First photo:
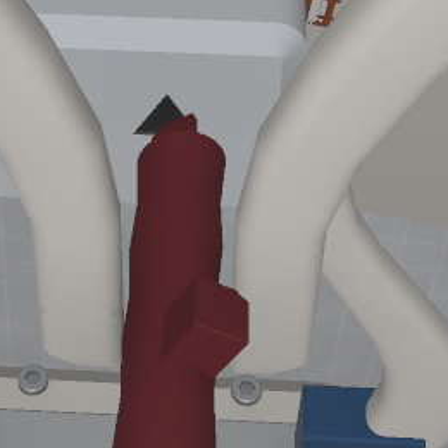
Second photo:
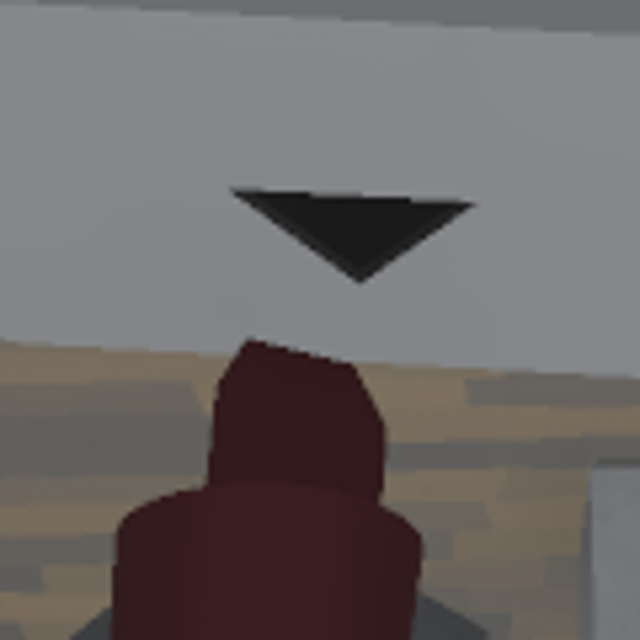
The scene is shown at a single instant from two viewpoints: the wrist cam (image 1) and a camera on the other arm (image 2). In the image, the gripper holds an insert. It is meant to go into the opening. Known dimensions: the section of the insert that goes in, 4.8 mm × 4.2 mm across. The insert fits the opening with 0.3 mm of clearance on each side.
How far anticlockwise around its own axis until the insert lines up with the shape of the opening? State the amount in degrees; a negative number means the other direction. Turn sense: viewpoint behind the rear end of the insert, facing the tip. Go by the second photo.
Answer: 26.7
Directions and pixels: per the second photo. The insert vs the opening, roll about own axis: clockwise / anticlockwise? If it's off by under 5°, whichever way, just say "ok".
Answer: Clockwise
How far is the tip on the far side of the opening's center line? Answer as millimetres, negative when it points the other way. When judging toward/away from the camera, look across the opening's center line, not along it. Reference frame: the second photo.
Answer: 2.7
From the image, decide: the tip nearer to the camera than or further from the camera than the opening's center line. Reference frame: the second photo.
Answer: Further
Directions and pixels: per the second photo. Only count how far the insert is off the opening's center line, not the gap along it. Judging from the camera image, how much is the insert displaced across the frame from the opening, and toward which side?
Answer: 1.4 mm toward the left
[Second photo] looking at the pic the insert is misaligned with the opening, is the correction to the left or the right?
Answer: to the right
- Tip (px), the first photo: (183, 124)
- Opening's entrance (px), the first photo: (166, 122)
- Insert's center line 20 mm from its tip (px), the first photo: (172, 299)
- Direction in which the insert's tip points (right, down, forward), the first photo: [0.06, -0.75, 0.66]
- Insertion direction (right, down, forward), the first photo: [0.06, -0.75, 0.66]
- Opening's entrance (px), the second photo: (354, 226)
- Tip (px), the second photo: (286, 362)
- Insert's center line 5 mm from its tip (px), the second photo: (268, 547)
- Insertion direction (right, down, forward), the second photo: [0.06, -0.82, 0.57]
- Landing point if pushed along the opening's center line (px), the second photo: (295, 264)
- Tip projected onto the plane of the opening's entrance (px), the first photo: (184, 103)
